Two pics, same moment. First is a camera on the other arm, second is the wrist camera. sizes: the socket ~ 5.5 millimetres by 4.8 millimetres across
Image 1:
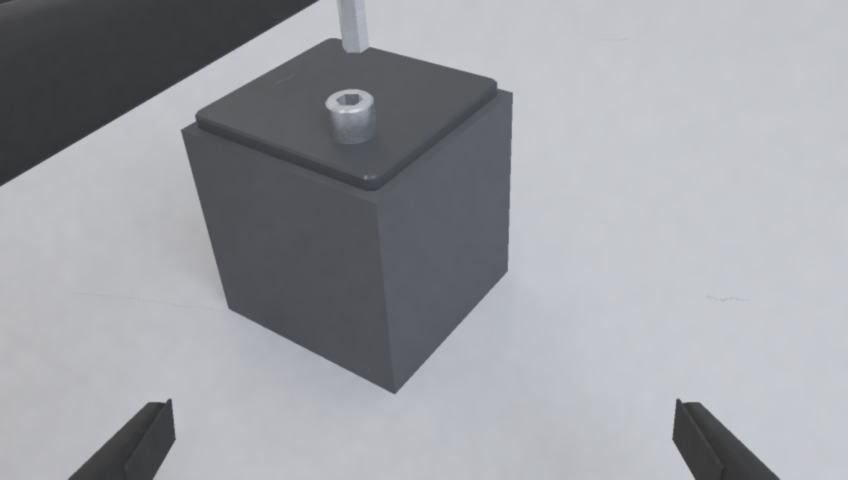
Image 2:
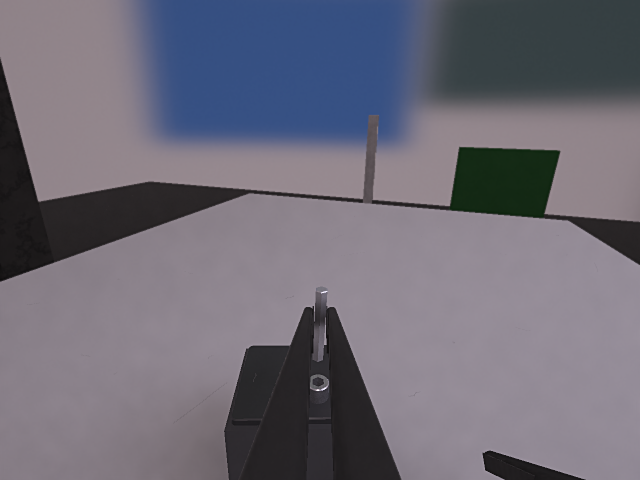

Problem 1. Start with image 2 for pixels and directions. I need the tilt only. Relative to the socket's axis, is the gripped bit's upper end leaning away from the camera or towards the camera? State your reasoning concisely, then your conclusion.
If it were straight, the gripped bit would be seen about 51° from end-on
It's seen about 48° from end-on
Its upper end leans 51 - 48 = 3° towards the camera, so its tip points away from the camera
Answer: Towards

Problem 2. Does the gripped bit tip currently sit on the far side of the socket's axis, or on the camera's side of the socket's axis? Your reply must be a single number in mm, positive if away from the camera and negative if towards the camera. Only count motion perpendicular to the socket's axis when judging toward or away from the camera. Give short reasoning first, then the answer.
Image 2: tip at (317, 358), socket at (318, 381)
Image 1: tip at (356, 48), socket at (349, 99)
Let g be the gap along the axis, d the offset away from image 2's camera, and s the offset to the right in image 2
s ≈ -0.4 mm
In image 2 it looks 9.2 mm out along the axis: 0.74 g + 0.68 d = 9.2
In image 1 it looks 2.4 mm across the axis (right is positive): 0.71 d + 0.7 s = 2.4
Solving: g = 9.0 mm, d = 3.8 mm
Answer: 3.8

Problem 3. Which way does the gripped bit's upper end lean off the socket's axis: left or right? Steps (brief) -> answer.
Tip at (317, 358)
30 mm back along its center line: (321, 297)
If it were straight, that would be at (319, 295)
The difference has a component of 2.0 px right
At about 2.55 px/mm, that's 2.0 / 2.55 = 0.8 mm
Its upper end leans asin(0.8 / 30) = 2° that way, so its tip points left
Answer: Right

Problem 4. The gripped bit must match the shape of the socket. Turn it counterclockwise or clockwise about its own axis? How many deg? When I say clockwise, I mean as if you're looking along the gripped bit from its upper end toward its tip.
3 deg counterclockwise
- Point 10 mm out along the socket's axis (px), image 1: (343, 51)
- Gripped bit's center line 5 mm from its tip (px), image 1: (353, 23)
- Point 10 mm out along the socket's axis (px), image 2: (318, 362)
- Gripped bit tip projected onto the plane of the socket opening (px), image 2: (317, 375)
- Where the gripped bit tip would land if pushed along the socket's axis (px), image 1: (360, 91)

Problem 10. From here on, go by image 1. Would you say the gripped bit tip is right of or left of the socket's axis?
Right

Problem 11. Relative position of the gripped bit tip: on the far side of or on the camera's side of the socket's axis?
Far side

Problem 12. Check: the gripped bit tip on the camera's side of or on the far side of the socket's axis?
Far side
